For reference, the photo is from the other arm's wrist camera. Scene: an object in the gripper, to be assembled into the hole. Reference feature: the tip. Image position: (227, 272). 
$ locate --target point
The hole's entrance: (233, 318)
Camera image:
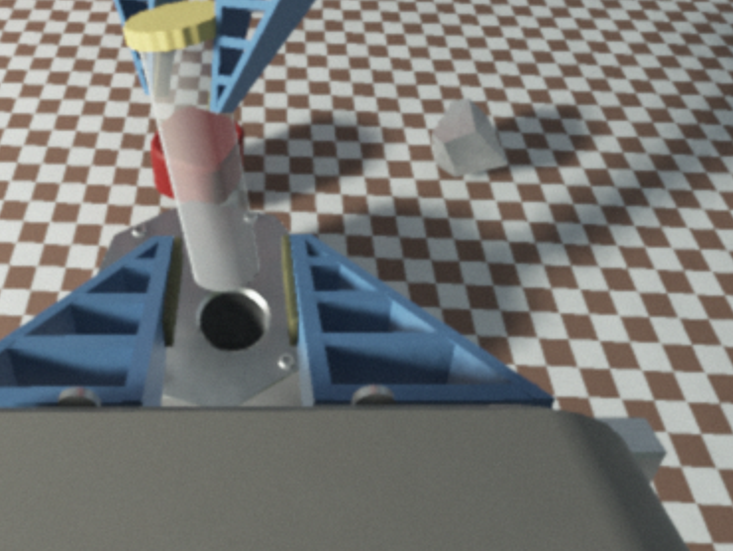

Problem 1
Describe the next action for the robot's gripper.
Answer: Tilt the object's tail end 11 degrees to the right and 17 degrees toward the viewer, pivoting on its tip. Shift the object 3 mm to the right and 5 mm toward the viewer. Then guide it straight in.

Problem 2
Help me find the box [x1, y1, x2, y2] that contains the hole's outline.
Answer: [199, 290, 266, 348]

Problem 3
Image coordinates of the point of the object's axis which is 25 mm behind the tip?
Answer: (215, 216)

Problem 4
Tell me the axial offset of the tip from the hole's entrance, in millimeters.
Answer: 25

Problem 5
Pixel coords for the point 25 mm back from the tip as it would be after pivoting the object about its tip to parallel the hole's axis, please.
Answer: (228, 230)

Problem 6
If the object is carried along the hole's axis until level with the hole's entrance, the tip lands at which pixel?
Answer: (226, 307)

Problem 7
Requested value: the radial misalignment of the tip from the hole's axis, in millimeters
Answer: 6

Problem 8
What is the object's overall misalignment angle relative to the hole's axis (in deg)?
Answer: 20
